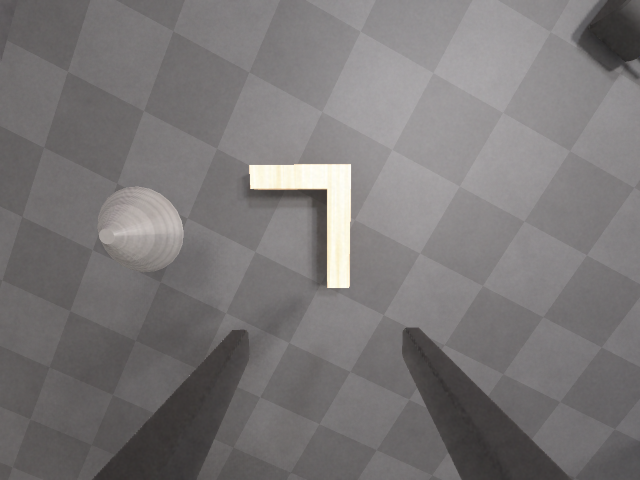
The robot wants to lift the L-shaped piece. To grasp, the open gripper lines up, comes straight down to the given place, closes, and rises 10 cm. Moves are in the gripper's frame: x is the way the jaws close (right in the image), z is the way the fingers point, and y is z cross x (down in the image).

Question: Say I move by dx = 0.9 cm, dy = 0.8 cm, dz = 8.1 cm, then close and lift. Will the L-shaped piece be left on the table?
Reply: Yes.
